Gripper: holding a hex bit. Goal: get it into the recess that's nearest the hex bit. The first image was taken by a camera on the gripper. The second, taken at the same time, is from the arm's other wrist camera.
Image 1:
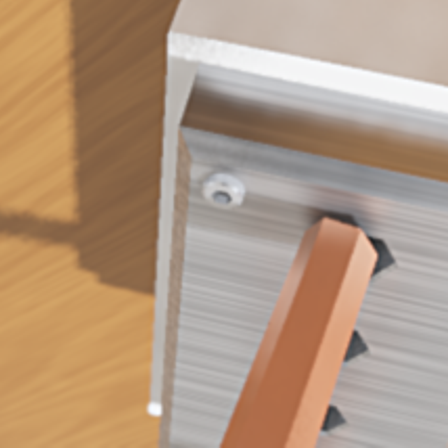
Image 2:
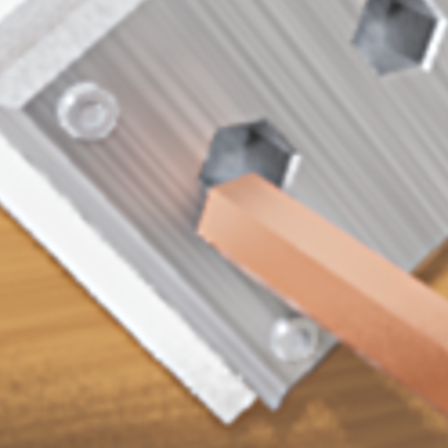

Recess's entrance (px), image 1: x=355, y=257
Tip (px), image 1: x=341, y=239
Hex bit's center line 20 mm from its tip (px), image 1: x=275, y=423
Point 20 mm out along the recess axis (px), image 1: x=330, y=446
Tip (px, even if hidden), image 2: x=235, y=213
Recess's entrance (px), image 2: x=249, y=168
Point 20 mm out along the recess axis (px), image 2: x=359, y=240
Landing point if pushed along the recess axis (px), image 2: x=232, y=211
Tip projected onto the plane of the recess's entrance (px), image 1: x=342, y=233
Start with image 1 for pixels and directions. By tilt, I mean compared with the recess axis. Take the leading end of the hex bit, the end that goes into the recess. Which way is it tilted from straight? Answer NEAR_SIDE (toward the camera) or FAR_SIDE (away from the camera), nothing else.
NEAR_SIDE
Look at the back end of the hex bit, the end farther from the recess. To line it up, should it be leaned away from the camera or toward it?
Toward it
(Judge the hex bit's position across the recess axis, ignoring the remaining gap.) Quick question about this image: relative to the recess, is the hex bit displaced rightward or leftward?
It's displaced leftward.
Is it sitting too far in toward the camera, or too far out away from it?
Too far in toward the camera
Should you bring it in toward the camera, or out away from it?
Out away from it
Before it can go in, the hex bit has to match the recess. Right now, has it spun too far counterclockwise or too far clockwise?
counterclockwise
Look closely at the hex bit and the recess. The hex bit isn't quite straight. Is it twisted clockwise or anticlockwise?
anticlockwise
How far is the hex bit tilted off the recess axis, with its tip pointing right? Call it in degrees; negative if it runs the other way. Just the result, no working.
10
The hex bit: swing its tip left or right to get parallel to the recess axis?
Left
